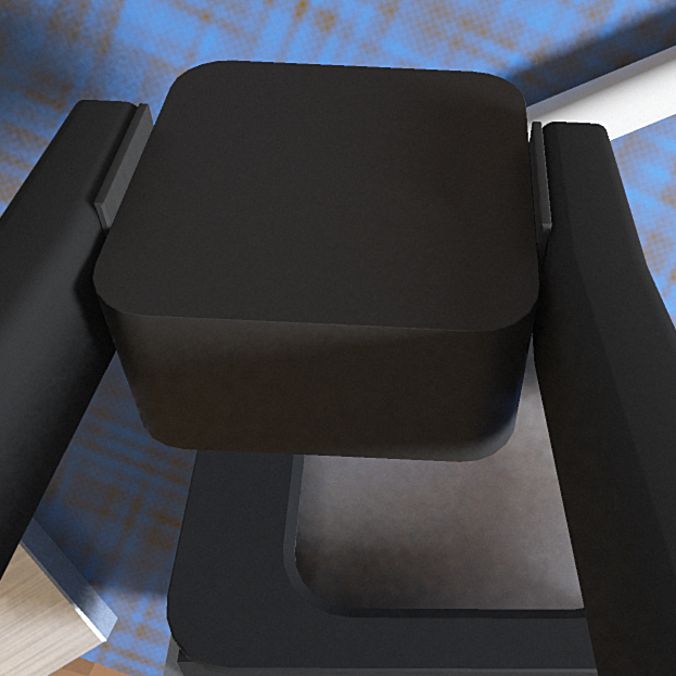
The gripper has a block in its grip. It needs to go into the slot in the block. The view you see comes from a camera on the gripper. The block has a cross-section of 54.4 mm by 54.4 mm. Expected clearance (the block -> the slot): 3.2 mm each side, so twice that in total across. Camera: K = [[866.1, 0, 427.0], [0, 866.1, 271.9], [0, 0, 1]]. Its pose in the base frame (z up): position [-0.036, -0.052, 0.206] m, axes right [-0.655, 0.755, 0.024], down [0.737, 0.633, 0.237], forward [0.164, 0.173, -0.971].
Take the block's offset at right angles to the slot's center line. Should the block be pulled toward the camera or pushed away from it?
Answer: pushed
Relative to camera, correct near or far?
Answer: Far
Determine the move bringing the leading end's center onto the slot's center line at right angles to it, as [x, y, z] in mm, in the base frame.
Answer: [-13.9, 15.8, -1.0]
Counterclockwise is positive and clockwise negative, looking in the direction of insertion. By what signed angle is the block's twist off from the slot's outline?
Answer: -2°
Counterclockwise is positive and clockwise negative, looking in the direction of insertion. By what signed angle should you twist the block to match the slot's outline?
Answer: +2°
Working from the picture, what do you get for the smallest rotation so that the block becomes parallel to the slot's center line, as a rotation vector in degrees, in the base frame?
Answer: [0, 0, 0]
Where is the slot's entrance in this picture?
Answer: [457, 456]
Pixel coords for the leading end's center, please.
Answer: [342, 309]
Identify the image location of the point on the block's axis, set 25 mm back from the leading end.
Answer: [335, 190]
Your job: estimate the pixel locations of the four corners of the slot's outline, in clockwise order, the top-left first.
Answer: [316, 336], [588, 340], [635, 607], [287, 605]
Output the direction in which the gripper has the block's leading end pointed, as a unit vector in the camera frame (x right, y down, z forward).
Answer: [-0.03, 0.70, 0.72]
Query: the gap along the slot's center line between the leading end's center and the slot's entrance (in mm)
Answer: 44.6 mm
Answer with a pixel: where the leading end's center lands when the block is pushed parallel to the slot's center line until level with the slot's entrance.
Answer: [351, 460]
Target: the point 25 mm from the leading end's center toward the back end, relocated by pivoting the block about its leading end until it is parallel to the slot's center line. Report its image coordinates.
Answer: [335, 190]
